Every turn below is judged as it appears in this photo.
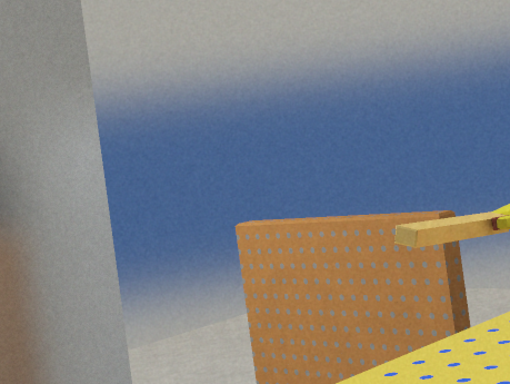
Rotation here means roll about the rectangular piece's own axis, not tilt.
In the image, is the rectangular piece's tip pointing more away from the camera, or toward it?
Toward
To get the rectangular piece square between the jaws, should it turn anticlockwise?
Yes
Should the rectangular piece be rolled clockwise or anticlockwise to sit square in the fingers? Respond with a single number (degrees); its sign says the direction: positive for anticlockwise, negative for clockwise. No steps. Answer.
13.5
